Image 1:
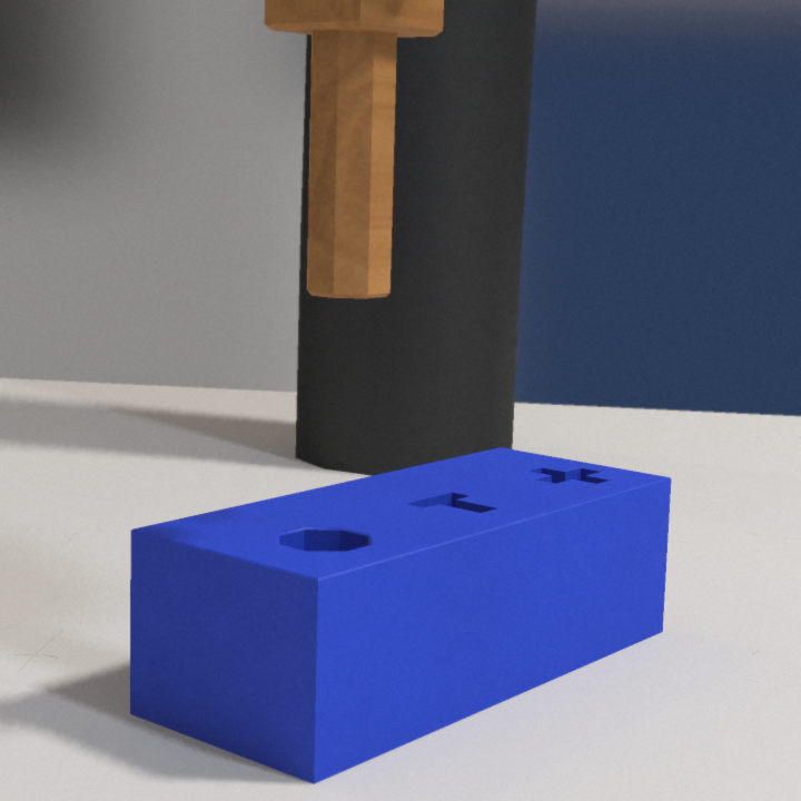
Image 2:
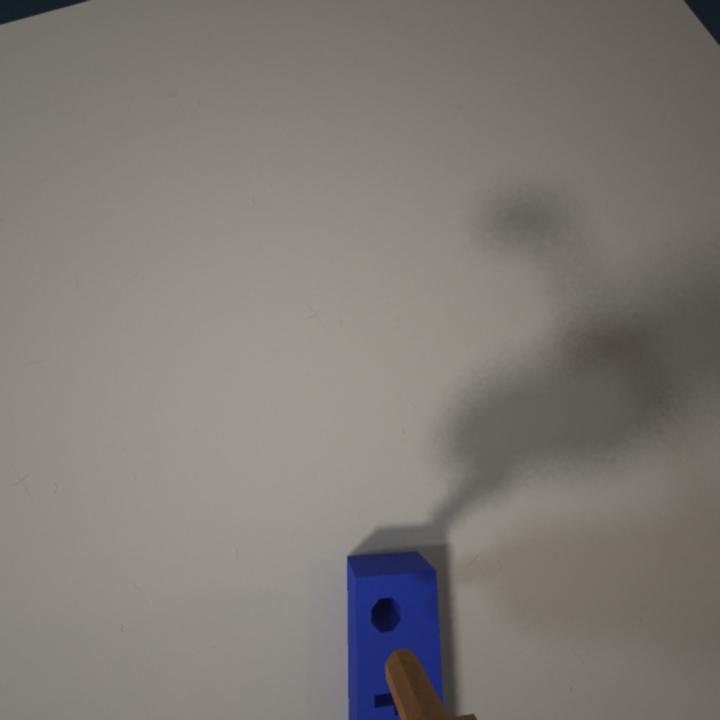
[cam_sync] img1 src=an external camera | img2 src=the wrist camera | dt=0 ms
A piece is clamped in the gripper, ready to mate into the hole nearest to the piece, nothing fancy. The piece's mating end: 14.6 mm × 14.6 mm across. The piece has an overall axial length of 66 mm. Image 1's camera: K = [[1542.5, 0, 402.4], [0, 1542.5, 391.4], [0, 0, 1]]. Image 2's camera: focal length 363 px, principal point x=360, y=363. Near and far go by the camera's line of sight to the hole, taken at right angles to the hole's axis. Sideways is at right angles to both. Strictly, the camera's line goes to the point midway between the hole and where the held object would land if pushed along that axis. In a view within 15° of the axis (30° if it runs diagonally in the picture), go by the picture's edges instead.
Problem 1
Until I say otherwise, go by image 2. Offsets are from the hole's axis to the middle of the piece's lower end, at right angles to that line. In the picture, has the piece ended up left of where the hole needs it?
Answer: Yes
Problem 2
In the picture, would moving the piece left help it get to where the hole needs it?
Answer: No
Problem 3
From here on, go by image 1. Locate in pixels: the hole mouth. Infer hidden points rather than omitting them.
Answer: x=324, y=539
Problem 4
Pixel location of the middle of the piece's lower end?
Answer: x=348, y=294
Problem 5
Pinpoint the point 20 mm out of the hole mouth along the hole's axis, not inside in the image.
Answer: x=326, y=433
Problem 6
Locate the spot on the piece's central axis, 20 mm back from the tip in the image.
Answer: x=350, y=182
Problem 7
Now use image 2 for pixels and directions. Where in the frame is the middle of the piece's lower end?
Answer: x=401, y=666
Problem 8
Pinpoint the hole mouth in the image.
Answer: x=386, y=614
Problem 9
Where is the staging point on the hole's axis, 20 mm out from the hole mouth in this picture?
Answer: x=395, y=633
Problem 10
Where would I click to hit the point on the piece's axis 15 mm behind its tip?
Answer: x=412, y=690
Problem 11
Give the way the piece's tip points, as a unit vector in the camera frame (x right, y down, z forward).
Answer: [-0.16, 0.19, 0.97]
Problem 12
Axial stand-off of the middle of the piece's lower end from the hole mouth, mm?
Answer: 45.9 mm
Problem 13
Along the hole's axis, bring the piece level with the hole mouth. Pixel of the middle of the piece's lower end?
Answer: x=378, y=615
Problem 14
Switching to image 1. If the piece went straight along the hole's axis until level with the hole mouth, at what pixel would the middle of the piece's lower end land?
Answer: x=342, y=543
